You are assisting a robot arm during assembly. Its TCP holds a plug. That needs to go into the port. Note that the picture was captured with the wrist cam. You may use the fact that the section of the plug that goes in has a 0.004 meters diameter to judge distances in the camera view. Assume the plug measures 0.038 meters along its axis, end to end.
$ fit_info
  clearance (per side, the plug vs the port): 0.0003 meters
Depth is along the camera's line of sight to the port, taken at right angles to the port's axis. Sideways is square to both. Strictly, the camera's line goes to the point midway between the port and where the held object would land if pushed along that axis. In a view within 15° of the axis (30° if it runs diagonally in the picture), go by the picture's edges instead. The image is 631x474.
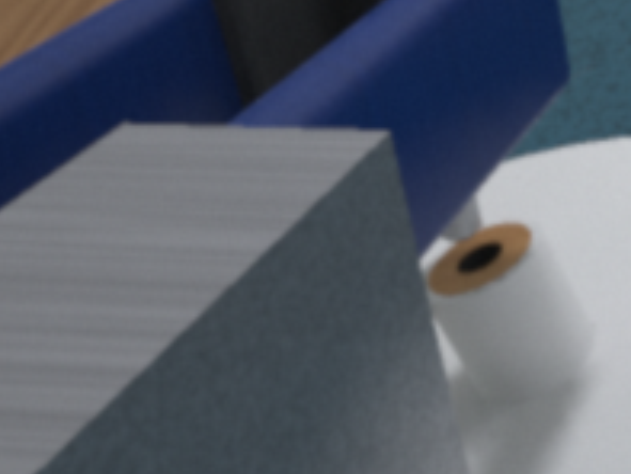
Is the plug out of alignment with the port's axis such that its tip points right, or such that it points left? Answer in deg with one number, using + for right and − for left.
-14
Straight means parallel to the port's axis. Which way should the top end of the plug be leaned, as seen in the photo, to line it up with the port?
Left
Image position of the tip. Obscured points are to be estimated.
(461, 233)
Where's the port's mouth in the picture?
(480, 258)
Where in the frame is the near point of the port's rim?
(485, 268)
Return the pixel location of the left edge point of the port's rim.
(457, 271)
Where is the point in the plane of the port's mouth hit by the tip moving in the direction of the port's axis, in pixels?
(477, 262)
